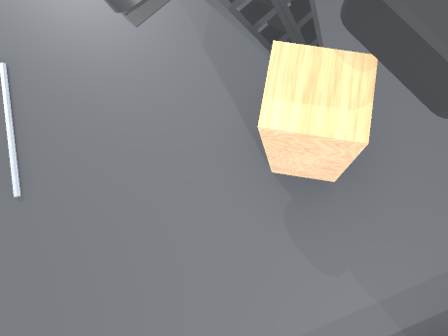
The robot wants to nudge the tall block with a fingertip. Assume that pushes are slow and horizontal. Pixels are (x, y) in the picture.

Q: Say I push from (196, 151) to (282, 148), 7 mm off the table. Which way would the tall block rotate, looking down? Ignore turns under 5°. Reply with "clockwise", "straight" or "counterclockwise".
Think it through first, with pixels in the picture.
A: In the picture, it goes mostly right.
The center of mass is at (311, 128). Projected to the push's height, it's at (307, 148).
The push's line passes through the center of mass.
Pushing right, through the center of mass, slides it with almost no turn.
Answer: straight
